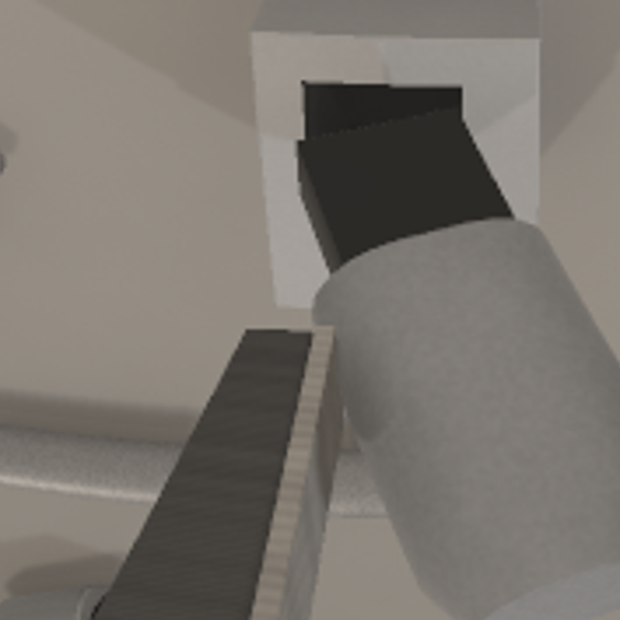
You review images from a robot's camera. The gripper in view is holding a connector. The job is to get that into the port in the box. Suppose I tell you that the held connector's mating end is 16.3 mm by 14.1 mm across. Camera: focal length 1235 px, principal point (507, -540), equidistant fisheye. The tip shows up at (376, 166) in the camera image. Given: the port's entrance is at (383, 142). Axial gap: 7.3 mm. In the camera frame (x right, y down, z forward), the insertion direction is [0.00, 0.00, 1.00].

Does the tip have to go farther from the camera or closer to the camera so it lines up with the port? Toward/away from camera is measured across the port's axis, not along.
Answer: farther
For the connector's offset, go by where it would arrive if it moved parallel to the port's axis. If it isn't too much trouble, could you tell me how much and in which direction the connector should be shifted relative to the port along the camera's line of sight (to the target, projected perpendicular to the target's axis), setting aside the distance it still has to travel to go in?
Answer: 1.4 mm away from the camera
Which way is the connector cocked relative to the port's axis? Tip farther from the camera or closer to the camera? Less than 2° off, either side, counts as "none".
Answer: closer
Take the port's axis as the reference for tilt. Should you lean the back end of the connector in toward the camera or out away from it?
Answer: toward
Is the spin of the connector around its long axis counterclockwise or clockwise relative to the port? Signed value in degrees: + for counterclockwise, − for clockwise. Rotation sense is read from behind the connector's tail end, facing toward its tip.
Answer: 0
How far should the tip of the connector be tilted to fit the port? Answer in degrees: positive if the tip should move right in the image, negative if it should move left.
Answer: +26°
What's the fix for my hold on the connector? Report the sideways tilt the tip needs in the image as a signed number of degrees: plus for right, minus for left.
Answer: 26°
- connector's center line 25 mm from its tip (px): (466, 363)
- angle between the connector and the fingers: 29°
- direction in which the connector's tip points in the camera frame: [-0.38, -0.31, 0.87]
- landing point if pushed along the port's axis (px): (383, 131)
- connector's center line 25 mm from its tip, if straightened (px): (348, 317)
